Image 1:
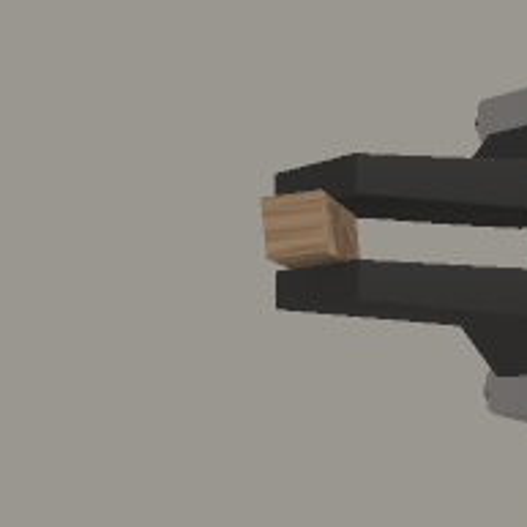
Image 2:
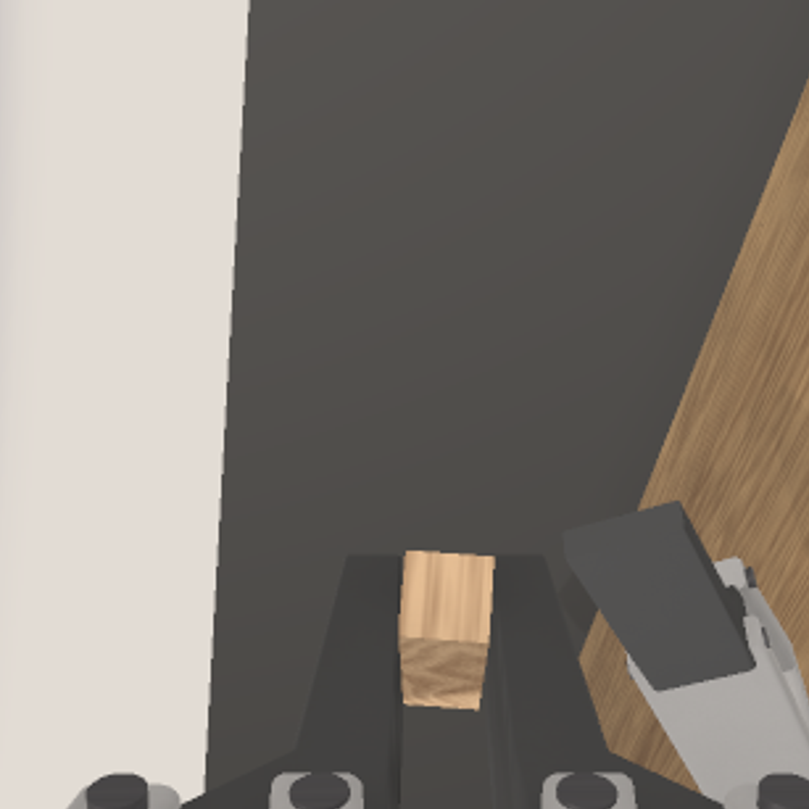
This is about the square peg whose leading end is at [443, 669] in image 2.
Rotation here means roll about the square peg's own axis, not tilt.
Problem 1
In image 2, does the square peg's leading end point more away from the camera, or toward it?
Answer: away
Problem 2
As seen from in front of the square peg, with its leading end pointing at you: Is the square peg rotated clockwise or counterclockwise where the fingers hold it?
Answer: counterclockwise
